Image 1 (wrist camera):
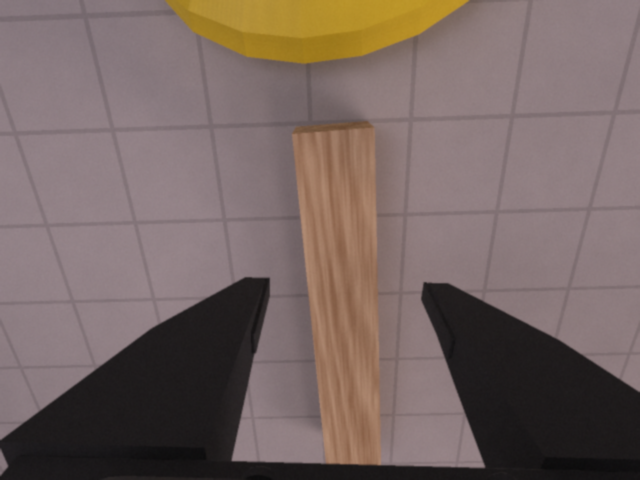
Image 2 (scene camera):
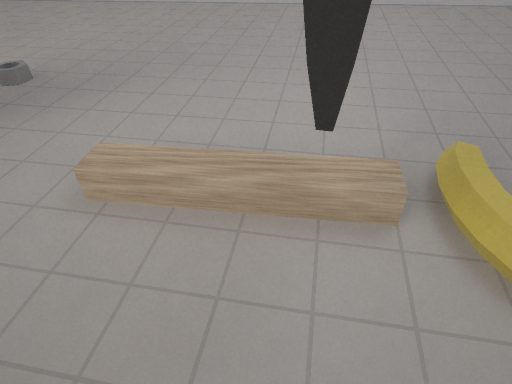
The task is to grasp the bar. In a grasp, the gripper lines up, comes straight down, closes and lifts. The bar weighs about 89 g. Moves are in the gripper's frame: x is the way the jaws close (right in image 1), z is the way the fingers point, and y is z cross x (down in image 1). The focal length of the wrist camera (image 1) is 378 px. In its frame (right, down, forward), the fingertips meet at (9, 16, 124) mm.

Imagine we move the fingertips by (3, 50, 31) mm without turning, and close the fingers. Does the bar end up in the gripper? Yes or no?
No

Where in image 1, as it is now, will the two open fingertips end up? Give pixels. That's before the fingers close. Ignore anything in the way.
(287, 347) and (396, 350)

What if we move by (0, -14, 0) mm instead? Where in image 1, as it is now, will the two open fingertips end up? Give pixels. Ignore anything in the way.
(269, 246) and (428, 251)

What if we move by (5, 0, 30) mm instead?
(292, 249) and (416, 252)

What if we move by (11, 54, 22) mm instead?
(303, 367) and (416, 370)

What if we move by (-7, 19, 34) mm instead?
(264, 284) and (381, 288)

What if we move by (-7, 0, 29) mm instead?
(261, 248) and (386, 252)

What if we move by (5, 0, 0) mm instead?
(284, 286) and (436, 291)

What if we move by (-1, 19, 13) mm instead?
(272, 312) and (403, 316)
